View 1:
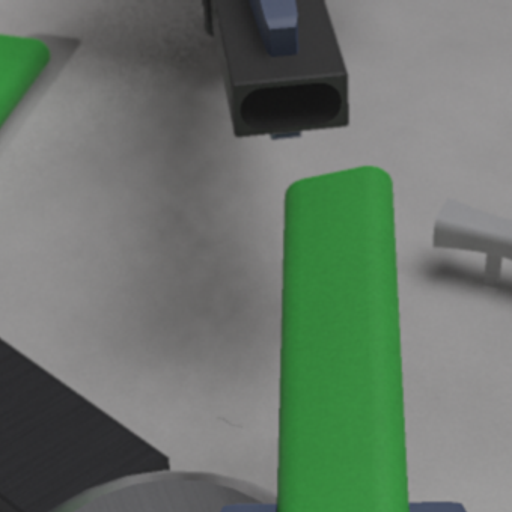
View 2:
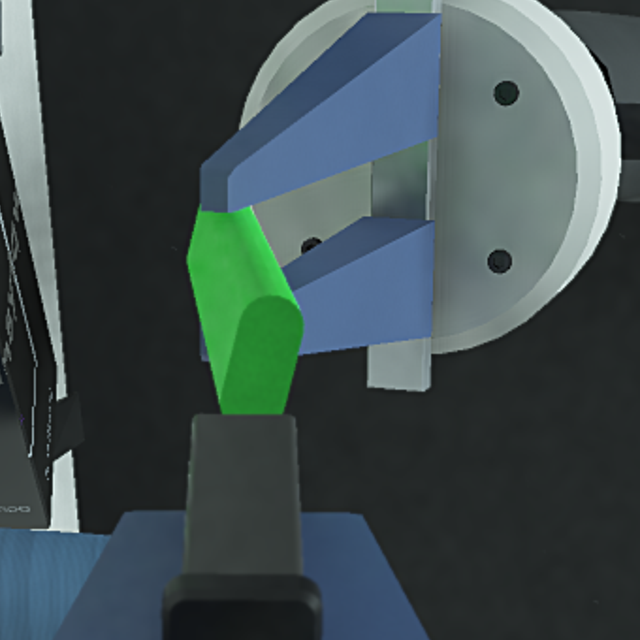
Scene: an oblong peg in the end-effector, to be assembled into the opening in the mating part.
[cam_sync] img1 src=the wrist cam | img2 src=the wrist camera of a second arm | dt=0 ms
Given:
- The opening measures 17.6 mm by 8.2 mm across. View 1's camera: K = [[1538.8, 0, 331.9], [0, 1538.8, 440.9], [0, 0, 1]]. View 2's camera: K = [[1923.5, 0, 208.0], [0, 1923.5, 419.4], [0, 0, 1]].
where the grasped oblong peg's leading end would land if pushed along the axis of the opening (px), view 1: (311, 93)

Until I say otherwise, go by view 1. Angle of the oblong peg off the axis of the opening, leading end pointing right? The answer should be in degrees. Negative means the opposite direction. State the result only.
+9

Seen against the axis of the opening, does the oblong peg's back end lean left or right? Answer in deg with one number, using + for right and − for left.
-9
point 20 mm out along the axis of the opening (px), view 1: (307, 171)
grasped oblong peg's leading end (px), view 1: (338, 191)

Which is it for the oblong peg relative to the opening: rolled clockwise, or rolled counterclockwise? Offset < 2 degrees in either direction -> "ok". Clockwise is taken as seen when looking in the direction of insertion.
counterclockwise

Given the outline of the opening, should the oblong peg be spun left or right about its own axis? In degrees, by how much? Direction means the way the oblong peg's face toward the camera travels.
right, 14 degrees

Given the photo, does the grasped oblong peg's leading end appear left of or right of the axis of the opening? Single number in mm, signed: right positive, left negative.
+3.9

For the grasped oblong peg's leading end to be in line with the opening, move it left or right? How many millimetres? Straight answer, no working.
left, 3.9 mm

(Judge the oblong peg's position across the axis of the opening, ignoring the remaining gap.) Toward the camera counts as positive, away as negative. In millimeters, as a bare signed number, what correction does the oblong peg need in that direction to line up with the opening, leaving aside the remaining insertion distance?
-1.4

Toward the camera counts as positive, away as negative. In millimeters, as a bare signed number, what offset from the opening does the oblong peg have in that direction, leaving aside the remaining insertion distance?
1.4

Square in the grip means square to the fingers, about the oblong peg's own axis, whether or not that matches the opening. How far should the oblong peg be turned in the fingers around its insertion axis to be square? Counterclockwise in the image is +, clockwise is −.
-14°
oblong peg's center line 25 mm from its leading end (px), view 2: (247, 321)
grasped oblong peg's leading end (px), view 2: (262, 364)
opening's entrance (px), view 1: (291, 106)

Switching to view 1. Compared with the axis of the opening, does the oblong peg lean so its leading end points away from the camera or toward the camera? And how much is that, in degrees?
toward, 2 degrees

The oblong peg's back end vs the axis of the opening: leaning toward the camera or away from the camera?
away
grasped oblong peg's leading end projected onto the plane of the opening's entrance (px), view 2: (263, 469)
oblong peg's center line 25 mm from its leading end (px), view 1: (339, 300)
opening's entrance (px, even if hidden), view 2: (243, 499)
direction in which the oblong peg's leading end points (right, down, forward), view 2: [0.05, 0.26, -0.96]
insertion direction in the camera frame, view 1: [-0.15, -0.68, 0.72]

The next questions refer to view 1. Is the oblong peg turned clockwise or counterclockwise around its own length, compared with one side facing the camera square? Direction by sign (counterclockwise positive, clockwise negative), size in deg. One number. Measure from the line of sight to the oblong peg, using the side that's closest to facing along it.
+14
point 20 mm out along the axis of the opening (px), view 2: (244, 424)

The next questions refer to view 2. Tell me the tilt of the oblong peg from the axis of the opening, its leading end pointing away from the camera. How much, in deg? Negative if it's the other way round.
-8

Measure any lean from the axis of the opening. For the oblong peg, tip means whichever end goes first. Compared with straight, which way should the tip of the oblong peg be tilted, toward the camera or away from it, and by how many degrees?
Away from the camera, 8°
